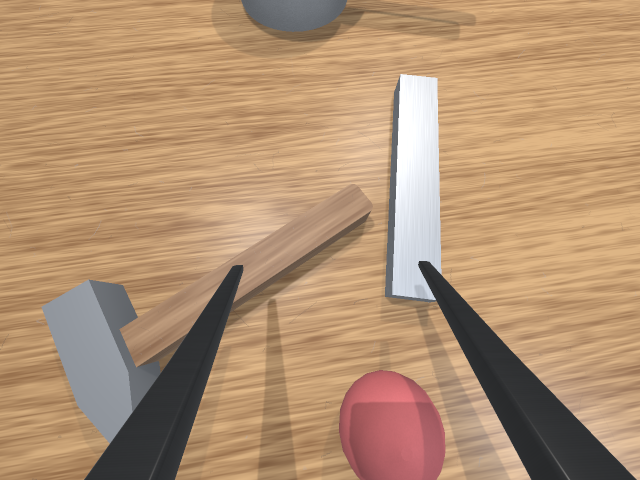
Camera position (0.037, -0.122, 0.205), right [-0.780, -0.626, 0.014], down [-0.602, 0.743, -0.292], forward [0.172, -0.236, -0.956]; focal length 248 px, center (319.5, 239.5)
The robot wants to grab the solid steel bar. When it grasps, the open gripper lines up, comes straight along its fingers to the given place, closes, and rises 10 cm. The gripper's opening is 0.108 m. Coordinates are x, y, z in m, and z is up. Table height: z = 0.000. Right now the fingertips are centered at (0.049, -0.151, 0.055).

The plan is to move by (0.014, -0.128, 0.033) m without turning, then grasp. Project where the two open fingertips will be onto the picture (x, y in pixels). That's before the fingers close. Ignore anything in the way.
(357, 83) and (529, 82)

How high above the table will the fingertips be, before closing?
0.088 m

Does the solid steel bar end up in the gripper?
No
